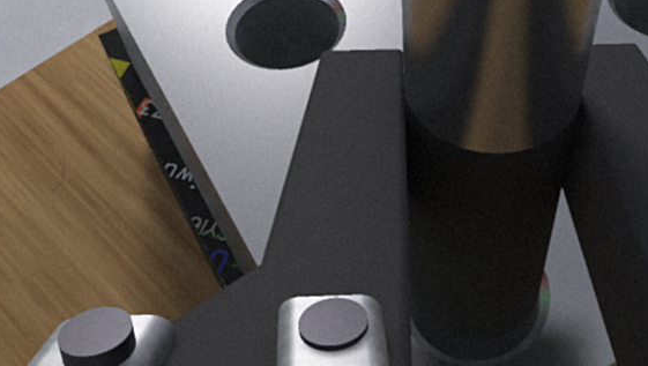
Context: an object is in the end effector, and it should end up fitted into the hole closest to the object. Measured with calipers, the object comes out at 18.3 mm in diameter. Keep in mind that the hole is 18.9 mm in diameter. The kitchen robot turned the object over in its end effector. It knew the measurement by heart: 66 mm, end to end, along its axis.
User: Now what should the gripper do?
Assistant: It's lined up and straight, so slide it straight in.
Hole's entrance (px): (474, 292)
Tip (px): (474, 279)
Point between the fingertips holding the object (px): (480, 105)
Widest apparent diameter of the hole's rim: 132 px
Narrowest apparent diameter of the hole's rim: 121 px
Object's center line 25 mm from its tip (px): (483, 178)
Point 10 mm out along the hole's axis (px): (475, 258)
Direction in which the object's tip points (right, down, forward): [-0.03, 0.64, 0.77]
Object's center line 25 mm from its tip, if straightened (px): (477, 179)
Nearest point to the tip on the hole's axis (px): (474, 281)
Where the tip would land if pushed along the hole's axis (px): (474, 291)
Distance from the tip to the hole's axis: 0.2 mm
